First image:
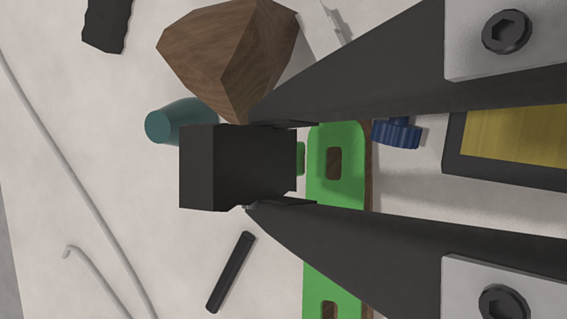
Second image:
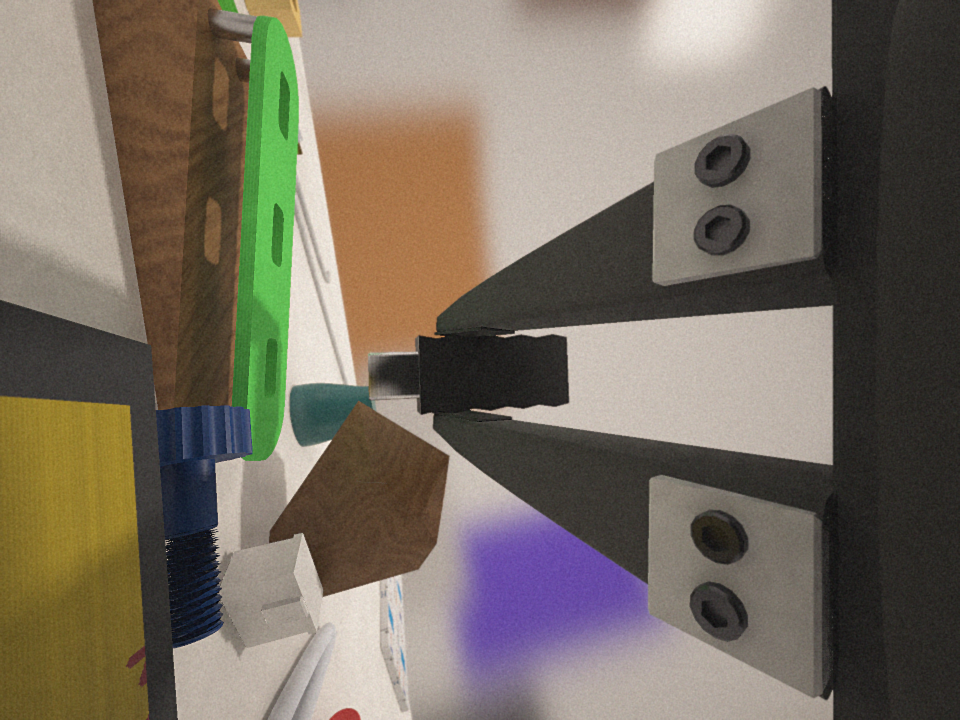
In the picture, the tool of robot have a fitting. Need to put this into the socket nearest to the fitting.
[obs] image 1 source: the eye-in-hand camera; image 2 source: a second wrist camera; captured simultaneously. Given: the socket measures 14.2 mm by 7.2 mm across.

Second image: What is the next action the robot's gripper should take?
Tilt the fitting's tail end 4° toward the bottom of the picture and 5° nearer to the camera, pivoting on its leading end. Move the fitting 1 mm toward the top of the picture and 7 mm nearer to the camera. Then push it straight in.

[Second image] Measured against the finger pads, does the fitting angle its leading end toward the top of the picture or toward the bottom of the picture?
Down
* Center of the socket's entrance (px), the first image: [333, 163]
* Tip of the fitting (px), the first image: [298, 158]
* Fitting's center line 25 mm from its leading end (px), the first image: [263, 161]
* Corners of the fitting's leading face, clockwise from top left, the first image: [292, 142], [305, 142], [305, 174], [291, 174]
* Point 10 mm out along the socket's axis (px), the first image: [326, 162]
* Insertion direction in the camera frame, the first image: [0.38, 0.04, 0.93]
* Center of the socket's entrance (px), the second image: [271, 368]
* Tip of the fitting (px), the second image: [368, 376]
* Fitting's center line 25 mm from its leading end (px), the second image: [461, 373]
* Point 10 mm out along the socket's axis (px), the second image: [316, 369]
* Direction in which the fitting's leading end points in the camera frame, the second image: [-0.97, 0.02, -0.25]
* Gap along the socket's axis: 21 mm
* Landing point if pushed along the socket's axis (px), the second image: [281, 374]
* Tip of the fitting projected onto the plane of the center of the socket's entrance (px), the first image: [316, 159]

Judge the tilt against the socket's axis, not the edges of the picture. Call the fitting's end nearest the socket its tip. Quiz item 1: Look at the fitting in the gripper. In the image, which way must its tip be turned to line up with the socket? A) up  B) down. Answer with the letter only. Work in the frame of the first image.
B

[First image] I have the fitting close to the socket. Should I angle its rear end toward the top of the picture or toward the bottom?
Top

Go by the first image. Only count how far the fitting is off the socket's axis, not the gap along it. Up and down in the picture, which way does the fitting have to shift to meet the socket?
Down

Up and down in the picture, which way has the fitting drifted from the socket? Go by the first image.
Up
